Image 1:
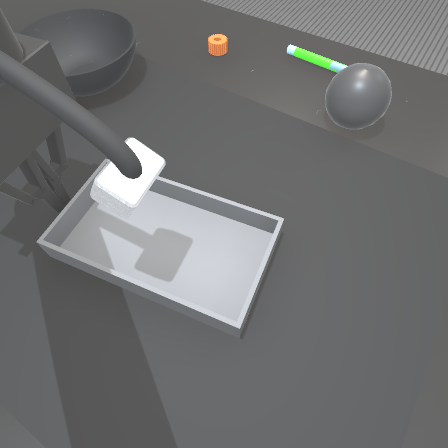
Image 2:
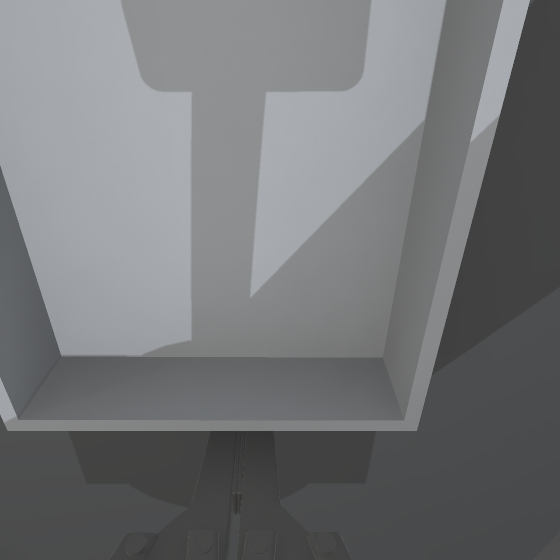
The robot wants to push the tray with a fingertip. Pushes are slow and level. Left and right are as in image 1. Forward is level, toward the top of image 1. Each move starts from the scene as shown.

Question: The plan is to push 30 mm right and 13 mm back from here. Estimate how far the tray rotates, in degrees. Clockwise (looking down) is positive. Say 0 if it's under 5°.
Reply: 0

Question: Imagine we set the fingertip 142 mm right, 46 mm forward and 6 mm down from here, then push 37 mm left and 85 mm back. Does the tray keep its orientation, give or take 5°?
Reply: Yes.

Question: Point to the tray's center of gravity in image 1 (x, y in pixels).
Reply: (165, 241)

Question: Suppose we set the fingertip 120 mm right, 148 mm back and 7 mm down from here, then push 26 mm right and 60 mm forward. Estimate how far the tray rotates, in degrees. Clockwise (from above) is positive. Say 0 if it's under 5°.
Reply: -14

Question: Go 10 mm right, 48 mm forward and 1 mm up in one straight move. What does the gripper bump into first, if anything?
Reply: Nothing

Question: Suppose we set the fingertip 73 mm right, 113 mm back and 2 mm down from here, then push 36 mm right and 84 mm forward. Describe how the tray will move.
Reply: It slides along with almost no turn.

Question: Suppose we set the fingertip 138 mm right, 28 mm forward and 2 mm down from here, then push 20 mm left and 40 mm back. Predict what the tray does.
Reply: It slides along with almost no turn.

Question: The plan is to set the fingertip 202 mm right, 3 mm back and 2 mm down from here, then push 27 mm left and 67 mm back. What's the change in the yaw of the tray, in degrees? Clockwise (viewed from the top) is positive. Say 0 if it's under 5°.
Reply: 26

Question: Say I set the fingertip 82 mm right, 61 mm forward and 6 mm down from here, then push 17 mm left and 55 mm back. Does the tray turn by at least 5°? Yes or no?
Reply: Yes

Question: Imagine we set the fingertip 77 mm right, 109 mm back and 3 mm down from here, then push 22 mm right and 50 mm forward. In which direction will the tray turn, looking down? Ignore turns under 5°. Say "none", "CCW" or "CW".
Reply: none

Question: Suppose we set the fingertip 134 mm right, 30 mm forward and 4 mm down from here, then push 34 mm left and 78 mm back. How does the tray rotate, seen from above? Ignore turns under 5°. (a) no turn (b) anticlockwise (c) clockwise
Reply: a
